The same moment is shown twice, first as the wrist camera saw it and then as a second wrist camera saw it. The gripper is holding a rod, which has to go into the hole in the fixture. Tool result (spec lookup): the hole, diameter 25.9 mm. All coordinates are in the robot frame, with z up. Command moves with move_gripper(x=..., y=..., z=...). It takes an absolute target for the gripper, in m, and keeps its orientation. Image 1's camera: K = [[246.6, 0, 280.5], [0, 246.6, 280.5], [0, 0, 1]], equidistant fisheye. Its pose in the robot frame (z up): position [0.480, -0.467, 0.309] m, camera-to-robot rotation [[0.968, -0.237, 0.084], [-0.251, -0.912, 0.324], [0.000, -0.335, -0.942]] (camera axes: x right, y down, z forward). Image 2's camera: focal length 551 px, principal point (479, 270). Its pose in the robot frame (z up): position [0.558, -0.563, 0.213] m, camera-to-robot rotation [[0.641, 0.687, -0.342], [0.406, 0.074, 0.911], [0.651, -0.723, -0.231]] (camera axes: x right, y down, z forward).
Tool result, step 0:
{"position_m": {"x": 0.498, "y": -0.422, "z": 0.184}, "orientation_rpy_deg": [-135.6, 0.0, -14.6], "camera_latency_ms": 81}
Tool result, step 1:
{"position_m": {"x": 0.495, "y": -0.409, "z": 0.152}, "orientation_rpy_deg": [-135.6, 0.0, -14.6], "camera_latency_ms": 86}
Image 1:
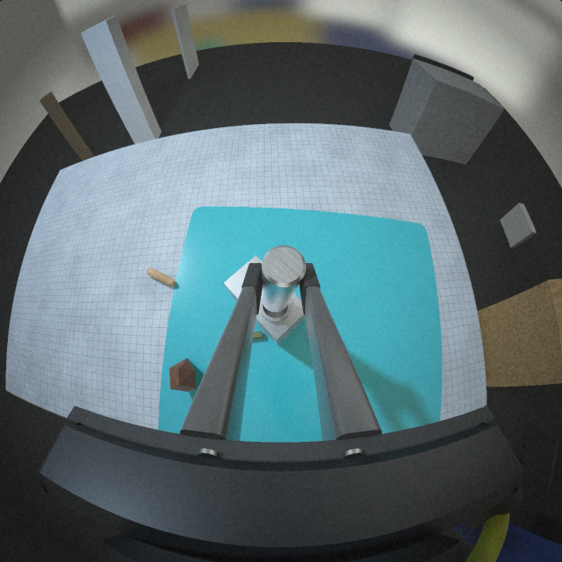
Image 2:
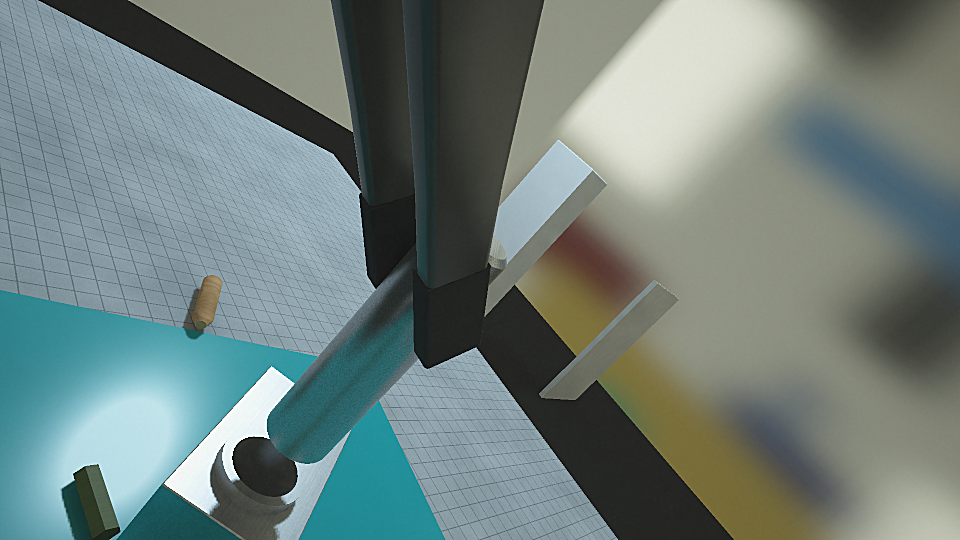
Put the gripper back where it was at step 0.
move_gripper(x=0.498, y=-0.422, z=0.184)
